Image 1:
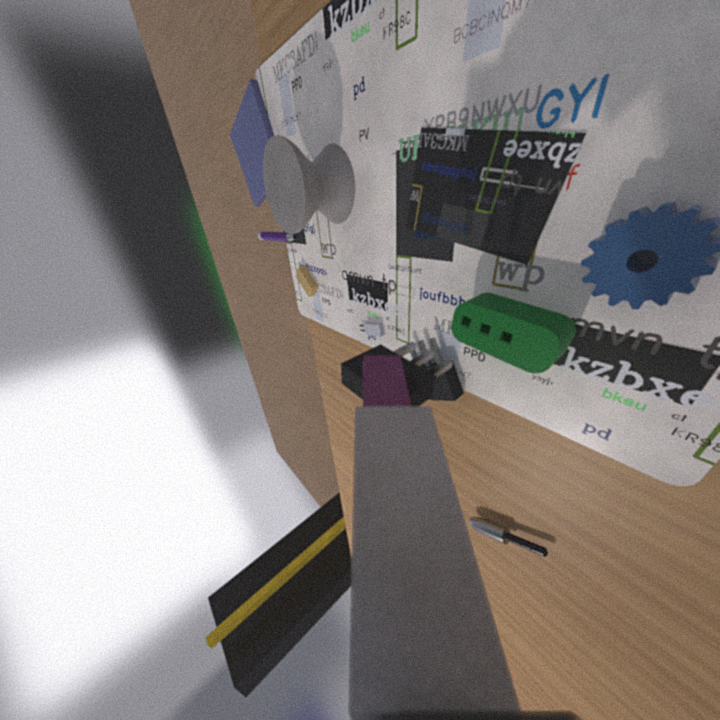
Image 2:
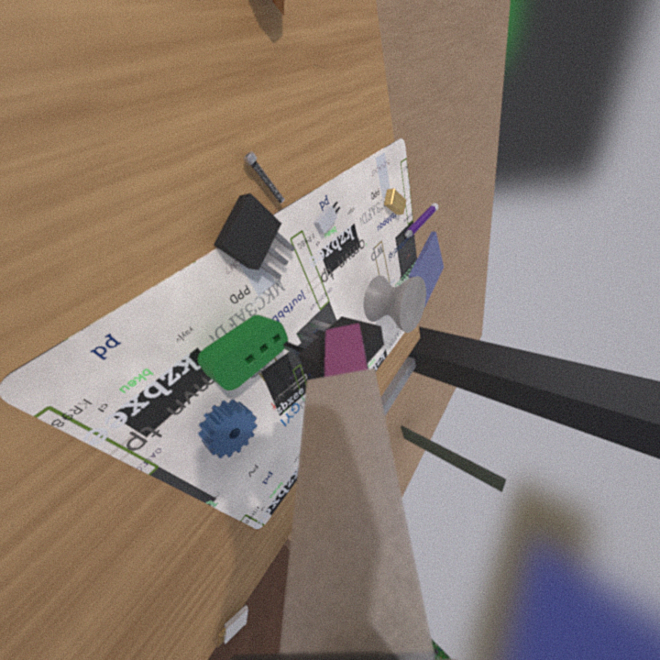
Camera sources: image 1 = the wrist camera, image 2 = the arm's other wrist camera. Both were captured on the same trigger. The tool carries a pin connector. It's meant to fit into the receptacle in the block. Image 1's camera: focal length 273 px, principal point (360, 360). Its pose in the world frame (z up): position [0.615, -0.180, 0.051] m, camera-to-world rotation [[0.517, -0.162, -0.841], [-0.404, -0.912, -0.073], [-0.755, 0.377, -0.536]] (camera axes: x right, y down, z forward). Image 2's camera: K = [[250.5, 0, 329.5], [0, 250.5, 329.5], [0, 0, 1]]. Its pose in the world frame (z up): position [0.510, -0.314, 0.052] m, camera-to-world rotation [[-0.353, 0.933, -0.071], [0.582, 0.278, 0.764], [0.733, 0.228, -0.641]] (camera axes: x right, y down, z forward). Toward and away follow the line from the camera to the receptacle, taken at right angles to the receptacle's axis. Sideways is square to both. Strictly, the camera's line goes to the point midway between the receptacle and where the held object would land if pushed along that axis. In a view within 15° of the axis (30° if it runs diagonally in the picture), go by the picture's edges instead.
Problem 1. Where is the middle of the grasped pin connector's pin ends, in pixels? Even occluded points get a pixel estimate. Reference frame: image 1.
(430, 353)
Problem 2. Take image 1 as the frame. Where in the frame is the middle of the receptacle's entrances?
(484, 329)
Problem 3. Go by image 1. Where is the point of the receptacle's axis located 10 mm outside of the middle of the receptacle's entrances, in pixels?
(475, 334)
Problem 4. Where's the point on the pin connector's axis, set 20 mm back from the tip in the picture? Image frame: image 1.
(407, 367)
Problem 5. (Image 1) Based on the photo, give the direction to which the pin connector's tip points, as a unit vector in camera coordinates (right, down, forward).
[0.76, -0.38, 0.54]
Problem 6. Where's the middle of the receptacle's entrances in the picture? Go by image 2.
(264, 348)
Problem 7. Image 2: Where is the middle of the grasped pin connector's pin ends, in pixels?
(299, 333)
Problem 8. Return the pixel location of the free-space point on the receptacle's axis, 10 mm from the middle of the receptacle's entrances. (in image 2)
(272, 352)
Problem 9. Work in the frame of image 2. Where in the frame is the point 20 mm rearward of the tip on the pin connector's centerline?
(322, 342)
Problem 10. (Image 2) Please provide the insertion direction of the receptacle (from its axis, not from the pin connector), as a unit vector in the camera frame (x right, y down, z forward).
[-0.73, -0.23, 0.64]
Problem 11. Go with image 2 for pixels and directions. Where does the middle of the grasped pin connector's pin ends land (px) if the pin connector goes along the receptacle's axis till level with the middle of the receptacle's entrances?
(273, 324)
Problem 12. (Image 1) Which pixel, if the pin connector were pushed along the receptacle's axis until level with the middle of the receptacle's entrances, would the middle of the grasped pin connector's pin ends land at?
(458, 337)
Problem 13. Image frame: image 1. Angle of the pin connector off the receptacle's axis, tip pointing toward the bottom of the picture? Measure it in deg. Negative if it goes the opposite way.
0.0
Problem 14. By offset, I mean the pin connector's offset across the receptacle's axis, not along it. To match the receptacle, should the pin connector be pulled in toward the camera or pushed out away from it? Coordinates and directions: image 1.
Pulled in
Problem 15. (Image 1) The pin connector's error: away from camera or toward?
Away from the camera.
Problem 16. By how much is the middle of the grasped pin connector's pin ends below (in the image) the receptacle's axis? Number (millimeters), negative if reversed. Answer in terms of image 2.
-17.9
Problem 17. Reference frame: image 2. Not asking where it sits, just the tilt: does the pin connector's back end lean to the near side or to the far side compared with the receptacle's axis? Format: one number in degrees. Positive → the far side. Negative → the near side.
0.0
